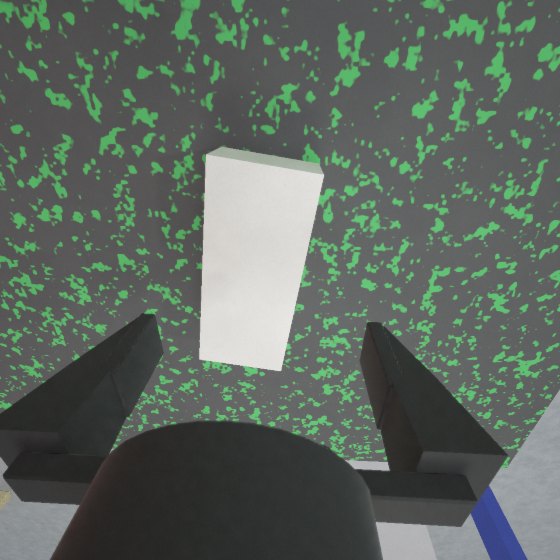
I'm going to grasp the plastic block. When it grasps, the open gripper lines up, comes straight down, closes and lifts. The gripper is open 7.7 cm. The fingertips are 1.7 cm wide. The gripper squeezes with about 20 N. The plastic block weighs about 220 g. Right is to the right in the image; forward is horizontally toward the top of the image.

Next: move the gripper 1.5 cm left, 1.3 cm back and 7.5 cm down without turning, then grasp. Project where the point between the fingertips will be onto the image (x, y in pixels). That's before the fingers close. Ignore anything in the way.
(249, 273)

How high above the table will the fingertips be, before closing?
2.0 cm

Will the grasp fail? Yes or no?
No
